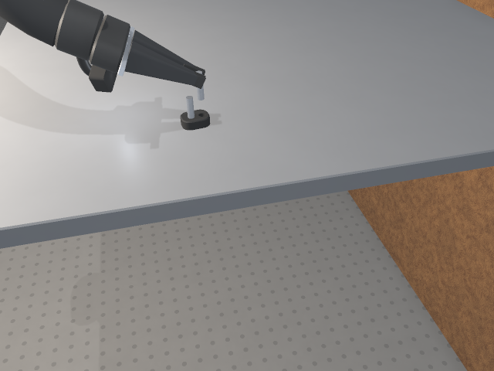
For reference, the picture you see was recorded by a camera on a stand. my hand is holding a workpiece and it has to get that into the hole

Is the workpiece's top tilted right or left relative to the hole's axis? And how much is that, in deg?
0°
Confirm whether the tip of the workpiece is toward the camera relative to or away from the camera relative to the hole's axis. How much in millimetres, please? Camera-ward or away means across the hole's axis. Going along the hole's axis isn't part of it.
Unclear from this view: somewhere between 7 mm toward and 6 mm away. A closer look or another angle would help.
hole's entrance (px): x=202, y=114
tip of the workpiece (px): x=200, y=98
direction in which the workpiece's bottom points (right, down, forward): [0.00, 0.77, 0.64]
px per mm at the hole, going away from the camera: 0.3
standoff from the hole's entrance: 25 mm
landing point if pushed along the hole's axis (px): x=202, y=114
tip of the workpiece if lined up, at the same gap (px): x=200, y=98
